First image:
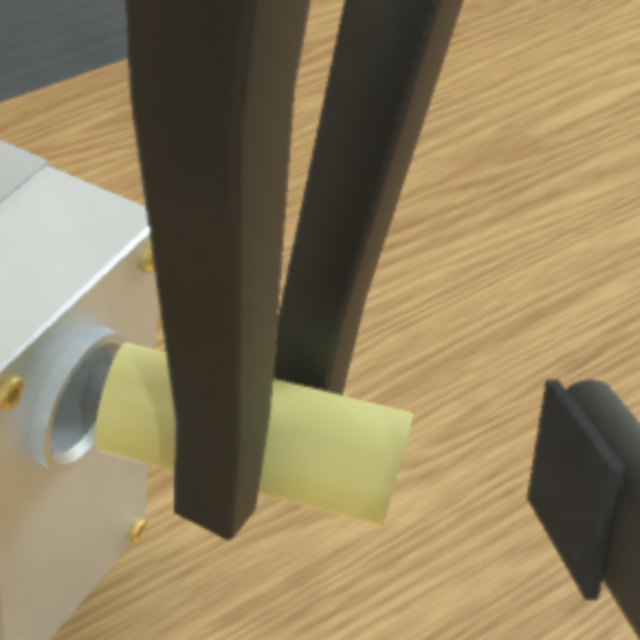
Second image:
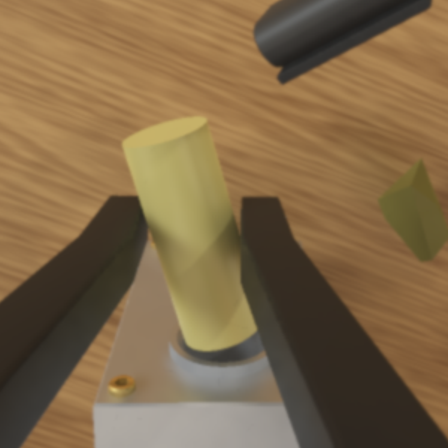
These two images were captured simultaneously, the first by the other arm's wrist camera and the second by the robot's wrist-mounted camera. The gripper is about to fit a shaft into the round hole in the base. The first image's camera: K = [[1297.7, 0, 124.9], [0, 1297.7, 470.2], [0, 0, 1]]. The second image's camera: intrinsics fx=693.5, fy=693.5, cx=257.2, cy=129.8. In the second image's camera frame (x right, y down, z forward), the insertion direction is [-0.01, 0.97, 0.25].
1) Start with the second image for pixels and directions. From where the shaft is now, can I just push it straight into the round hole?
No. Swing the shaft's rear end 15° right, pivoting on its tip. Move the shaft 5 mm to the far side. Then guide it straight in.
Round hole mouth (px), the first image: [88, 404]
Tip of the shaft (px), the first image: [113, 397]
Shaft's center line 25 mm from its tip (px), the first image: [250, 432]
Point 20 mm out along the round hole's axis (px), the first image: [182, 450]
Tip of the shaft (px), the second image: [224, 326]
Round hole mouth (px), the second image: [224, 335]
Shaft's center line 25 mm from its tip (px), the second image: [195, 234]
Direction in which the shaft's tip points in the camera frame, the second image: [0.25, 0.94, 0.25]
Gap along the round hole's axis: 5 mm
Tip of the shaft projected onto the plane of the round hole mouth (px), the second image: [223, 345]
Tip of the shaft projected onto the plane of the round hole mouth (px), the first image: [89, 385]
